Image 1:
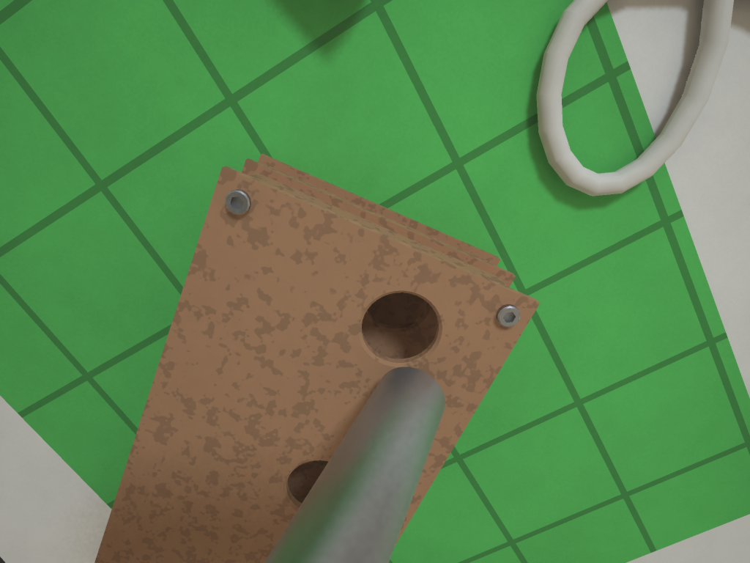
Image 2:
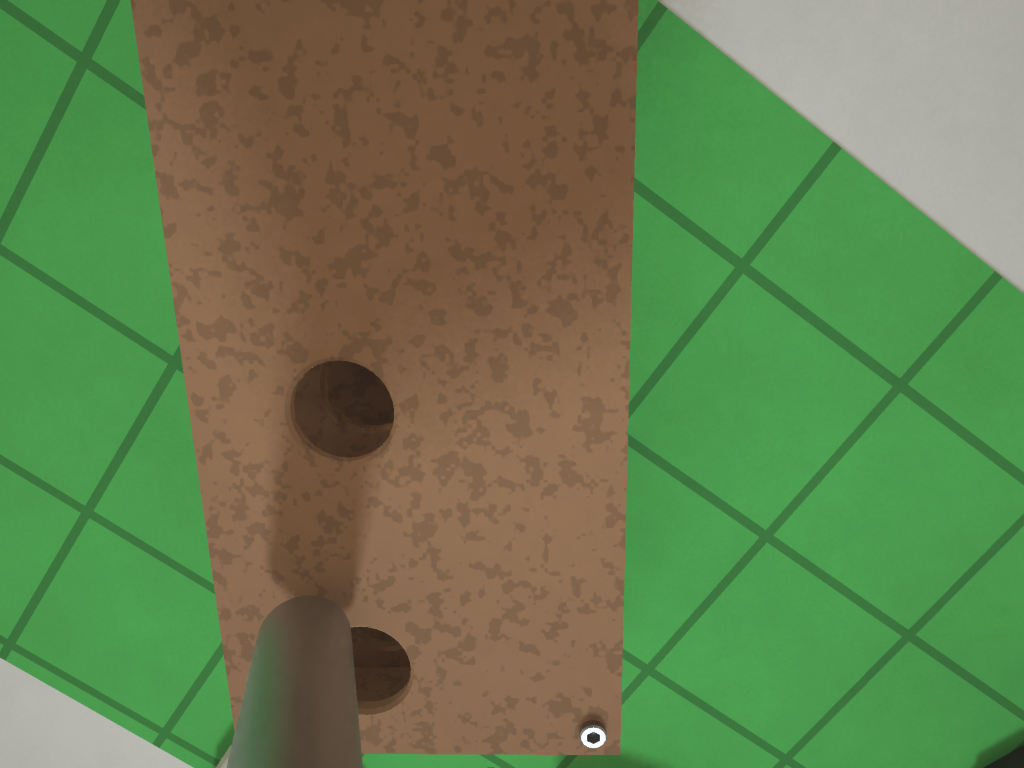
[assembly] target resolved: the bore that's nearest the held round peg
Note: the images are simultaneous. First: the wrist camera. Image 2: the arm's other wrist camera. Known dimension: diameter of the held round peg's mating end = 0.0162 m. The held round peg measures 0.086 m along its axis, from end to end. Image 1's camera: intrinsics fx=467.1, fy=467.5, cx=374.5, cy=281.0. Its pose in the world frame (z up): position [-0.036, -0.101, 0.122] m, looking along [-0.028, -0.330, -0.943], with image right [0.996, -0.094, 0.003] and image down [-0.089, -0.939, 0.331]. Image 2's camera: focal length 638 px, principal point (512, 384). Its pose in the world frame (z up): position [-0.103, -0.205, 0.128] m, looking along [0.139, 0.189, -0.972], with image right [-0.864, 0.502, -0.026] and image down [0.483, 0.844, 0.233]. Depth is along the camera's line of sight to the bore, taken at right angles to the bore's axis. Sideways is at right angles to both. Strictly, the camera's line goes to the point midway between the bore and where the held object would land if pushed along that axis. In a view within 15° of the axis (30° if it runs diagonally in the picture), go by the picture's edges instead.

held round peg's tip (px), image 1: (410, 397)
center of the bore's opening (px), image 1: (400, 330)
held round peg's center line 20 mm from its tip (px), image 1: (383, 454)
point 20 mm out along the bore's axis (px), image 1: (405, 373)
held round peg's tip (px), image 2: (304, 639)
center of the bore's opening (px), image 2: (362, 671)
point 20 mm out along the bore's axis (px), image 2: (331, 753)
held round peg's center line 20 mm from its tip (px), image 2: (300, 700)
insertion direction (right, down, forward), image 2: [0.03, -0.23, 0.97]
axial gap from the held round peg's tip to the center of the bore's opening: 7.0 mm
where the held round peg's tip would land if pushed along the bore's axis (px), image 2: (317, 616)
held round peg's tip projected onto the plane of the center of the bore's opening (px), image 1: (408, 381)
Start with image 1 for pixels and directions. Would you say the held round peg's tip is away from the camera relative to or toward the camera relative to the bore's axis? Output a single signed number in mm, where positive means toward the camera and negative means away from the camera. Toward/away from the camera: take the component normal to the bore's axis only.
-14.2
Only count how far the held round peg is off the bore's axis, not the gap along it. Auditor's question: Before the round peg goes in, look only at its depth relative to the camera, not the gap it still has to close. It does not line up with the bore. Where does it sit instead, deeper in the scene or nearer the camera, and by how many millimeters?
Deeper in the scene, 14.2 mm
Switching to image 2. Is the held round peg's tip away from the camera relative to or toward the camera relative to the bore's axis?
toward
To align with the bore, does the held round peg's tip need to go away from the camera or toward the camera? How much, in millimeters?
7.3 mm away
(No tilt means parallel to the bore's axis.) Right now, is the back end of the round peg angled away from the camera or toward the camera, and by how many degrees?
Toward the camera, 16 degrees
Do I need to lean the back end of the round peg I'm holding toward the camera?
No.
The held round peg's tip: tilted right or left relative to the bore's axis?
left
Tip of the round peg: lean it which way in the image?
Right
